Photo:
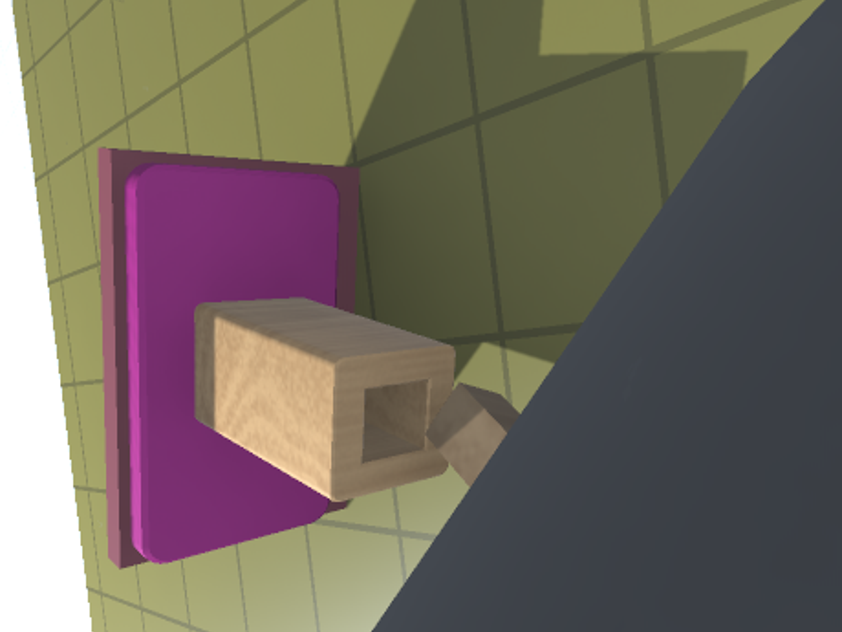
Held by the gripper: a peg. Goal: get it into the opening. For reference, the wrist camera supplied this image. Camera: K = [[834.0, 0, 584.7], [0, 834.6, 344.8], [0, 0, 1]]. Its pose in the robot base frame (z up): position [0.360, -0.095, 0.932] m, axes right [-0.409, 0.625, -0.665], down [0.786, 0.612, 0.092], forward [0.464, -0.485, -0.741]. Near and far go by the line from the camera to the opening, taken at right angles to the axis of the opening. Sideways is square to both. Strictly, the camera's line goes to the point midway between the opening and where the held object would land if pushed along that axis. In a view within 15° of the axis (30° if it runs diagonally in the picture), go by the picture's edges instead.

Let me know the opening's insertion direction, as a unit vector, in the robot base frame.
[0.44, -0.90, 0.00]
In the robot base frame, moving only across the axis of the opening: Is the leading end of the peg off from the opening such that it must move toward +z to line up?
yes
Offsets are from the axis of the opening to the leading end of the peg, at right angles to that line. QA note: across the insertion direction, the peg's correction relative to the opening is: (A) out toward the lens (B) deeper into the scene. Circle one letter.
A
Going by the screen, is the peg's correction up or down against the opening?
The correction is down on the screen.
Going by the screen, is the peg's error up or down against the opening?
The error is up on the screen.
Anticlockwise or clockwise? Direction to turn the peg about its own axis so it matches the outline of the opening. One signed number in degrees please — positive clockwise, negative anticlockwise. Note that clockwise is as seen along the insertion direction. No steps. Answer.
-20
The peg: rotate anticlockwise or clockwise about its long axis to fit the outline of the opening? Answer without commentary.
anticlockwise
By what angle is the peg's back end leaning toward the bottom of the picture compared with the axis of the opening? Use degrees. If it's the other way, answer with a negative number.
20
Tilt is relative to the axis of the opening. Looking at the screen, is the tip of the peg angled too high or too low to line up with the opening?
Too high
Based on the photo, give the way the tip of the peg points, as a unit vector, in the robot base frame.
[0.10, -0.99, -0.07]
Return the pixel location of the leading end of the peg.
[462, 412]
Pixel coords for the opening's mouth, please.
[397, 421]
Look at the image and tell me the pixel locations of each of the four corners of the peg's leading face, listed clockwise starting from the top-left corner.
[458, 381], [499, 393], [466, 442], [423, 433]
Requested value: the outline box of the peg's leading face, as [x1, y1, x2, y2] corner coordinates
[423, 381, 499, 442]
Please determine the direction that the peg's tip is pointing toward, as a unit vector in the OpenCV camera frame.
[-0.62, -0.53, 0.58]
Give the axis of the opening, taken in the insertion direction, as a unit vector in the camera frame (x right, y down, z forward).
[-0.74, -0.21, 0.64]
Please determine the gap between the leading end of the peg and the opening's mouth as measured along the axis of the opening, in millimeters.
3.6
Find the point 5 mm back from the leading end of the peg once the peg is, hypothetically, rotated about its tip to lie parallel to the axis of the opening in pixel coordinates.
[481, 420]
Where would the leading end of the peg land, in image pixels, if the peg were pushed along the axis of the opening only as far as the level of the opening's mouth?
[449, 407]
